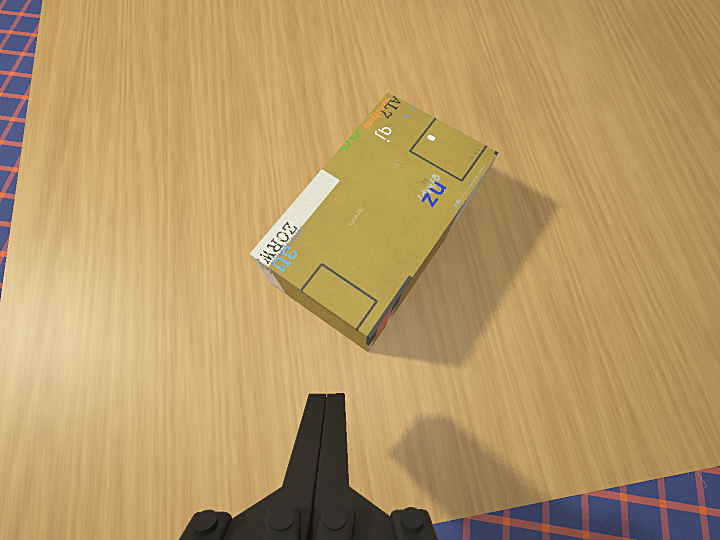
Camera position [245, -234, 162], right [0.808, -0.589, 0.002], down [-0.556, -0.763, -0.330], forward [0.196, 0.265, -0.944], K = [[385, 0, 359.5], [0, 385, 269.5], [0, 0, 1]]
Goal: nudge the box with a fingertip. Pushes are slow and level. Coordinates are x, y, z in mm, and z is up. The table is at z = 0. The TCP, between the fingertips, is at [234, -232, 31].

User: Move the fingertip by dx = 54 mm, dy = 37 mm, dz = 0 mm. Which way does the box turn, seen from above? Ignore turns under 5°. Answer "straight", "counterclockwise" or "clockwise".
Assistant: counterclockwise

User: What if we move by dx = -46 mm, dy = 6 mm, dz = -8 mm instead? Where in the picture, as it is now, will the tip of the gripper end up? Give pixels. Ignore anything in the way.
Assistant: [200, 494]
